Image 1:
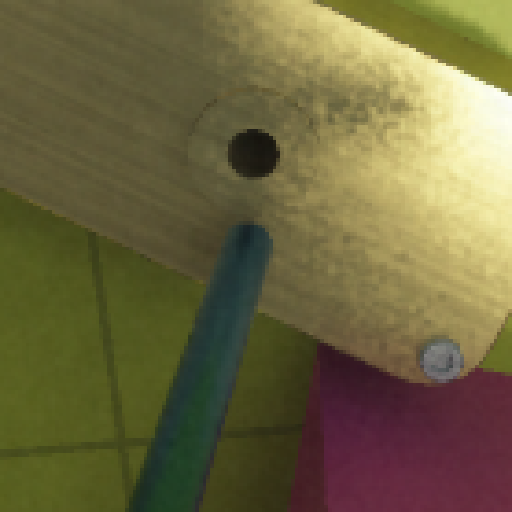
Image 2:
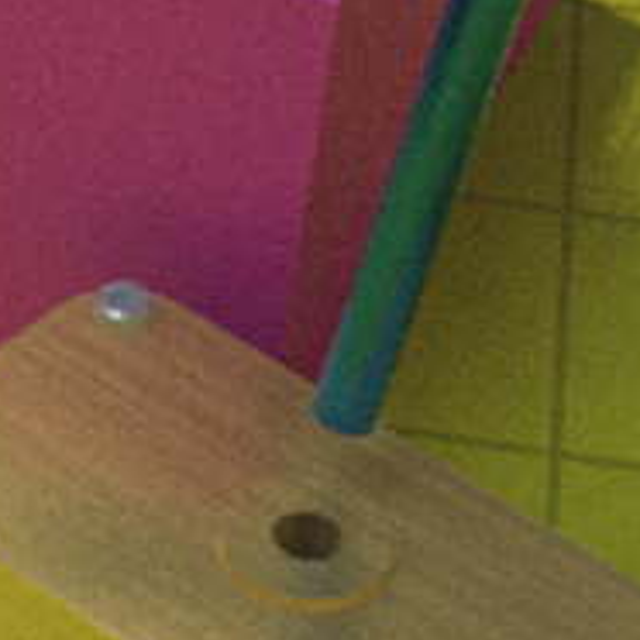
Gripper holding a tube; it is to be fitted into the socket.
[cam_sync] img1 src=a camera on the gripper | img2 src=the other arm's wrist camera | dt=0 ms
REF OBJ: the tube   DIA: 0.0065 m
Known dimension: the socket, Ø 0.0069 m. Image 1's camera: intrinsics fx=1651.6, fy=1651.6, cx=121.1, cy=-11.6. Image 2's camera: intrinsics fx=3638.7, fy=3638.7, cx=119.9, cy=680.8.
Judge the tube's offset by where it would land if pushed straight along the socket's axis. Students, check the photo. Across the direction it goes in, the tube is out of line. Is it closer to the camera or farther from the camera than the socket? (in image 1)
Farther
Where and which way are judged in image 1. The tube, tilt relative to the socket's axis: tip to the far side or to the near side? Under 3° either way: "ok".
Near side
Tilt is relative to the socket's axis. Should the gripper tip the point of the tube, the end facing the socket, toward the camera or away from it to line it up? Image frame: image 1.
Away from it
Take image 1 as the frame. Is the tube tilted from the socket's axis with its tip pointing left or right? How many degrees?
Right, 6°
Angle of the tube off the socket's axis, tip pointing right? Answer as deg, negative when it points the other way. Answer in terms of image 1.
6
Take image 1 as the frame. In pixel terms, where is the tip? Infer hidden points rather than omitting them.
(248, 245)
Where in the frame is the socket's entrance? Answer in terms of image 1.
(253, 154)
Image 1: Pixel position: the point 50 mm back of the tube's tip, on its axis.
(181, 453)
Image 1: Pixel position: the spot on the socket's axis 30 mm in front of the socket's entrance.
(248, 225)
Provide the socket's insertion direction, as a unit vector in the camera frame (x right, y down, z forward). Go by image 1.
[0.10, -0.17, 0.98]
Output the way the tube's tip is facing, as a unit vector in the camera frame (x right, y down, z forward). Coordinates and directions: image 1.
[0.21, -0.27, 0.94]
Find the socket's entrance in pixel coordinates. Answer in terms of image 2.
(307, 536)
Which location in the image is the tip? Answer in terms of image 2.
(344, 415)
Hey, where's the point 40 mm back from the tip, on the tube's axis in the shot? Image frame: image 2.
(463, 66)
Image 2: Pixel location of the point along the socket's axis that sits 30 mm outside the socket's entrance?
(352, 294)
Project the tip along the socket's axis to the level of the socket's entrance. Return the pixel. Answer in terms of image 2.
(334, 470)
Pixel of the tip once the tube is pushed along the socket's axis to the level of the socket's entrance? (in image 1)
(249, 227)
